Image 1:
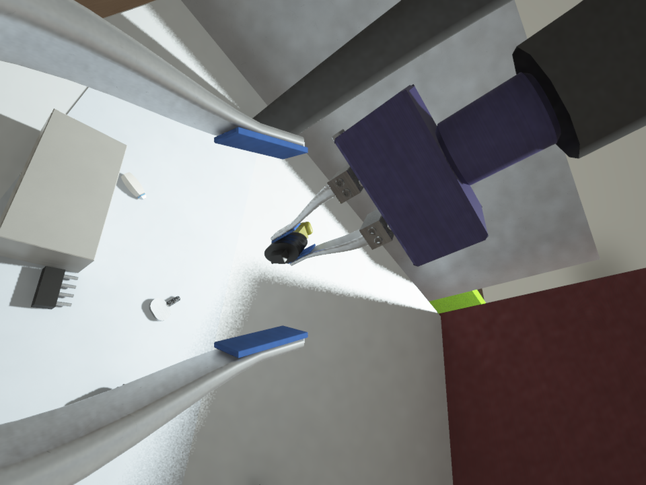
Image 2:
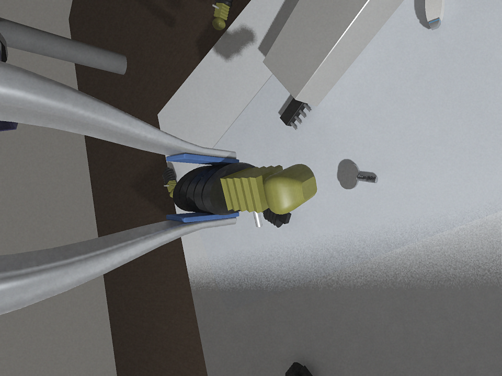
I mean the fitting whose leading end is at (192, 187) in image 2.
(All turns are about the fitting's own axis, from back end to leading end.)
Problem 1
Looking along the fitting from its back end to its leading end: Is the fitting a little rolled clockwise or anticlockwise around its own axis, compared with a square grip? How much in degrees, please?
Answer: Anticlockwise, 18°
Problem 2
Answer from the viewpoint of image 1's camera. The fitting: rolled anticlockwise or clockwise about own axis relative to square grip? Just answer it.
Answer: Clockwise
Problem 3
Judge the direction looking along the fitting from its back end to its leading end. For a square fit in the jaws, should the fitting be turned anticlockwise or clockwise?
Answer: Clockwise
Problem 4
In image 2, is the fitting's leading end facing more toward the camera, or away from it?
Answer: Away
